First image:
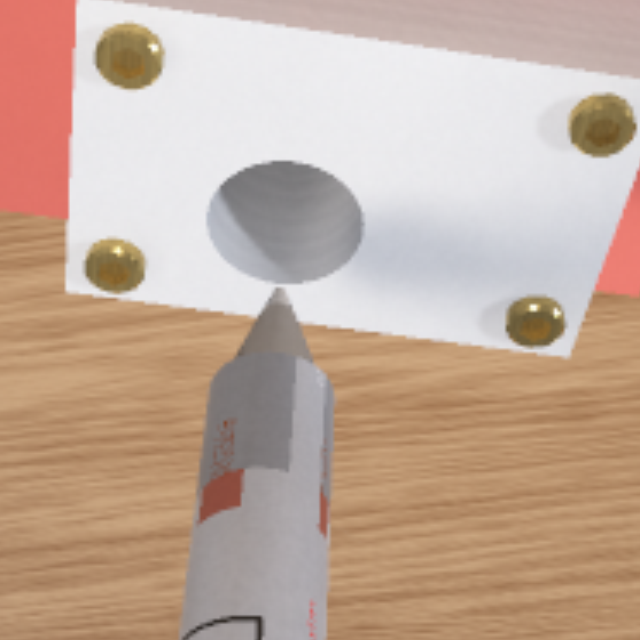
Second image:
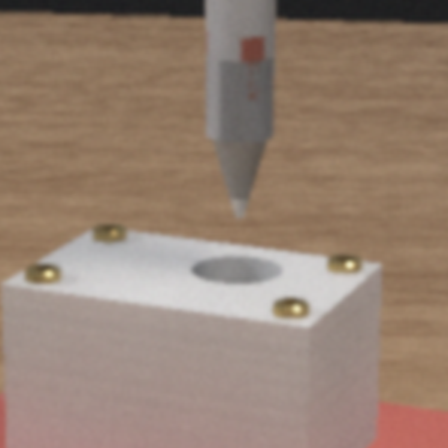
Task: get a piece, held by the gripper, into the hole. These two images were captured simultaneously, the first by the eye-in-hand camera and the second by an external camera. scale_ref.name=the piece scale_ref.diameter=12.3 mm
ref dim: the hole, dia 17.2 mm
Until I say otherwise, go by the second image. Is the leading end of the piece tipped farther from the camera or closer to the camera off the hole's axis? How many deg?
0°
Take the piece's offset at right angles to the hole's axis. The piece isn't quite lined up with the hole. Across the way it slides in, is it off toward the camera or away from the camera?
away
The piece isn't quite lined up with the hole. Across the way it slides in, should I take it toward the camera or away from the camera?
toward
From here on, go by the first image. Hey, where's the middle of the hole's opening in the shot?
(285, 224)
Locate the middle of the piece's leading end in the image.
(280, 291)
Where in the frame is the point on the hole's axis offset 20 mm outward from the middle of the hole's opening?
(275, 349)
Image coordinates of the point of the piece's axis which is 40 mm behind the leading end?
(256, 595)
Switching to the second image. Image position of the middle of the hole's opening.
(237, 269)
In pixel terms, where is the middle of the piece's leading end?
(239, 217)
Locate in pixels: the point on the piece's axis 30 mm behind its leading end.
(240, 57)
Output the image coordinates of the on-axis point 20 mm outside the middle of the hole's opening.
(237, 165)
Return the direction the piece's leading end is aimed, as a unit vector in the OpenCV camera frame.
[-0.04, 0.94, 0.33]
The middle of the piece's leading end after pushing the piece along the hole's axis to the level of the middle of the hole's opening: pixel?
(239, 268)
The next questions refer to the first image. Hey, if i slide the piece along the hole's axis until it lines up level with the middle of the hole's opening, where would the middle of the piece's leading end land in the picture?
(284, 232)
